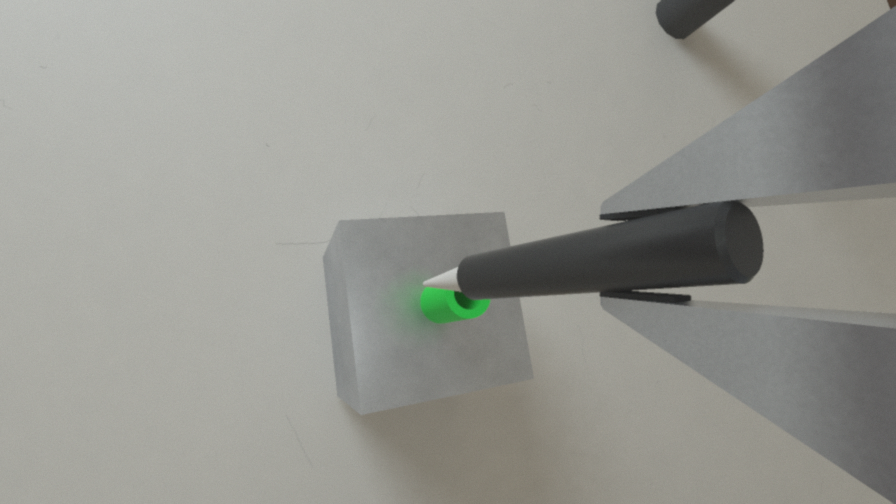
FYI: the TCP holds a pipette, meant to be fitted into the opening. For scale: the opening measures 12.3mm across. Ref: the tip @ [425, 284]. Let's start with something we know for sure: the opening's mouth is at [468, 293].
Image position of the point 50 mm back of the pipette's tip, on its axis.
[518, 271]
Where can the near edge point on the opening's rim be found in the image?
[455, 299]
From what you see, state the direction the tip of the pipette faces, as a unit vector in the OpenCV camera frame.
[-0.51, 0.12, 0.85]
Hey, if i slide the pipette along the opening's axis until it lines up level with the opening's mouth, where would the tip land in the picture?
[418, 287]
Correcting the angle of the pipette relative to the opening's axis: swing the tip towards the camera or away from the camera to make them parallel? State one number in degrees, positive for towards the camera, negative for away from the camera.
-9.2
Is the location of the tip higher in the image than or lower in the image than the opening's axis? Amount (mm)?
Higher, 9.1 mm
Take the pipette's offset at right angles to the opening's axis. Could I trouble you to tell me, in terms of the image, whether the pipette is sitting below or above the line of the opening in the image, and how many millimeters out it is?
Above, 9.1 mm
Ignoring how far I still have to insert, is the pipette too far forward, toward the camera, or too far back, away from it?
It's too far forward.
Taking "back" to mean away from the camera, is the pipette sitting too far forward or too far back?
too far forward
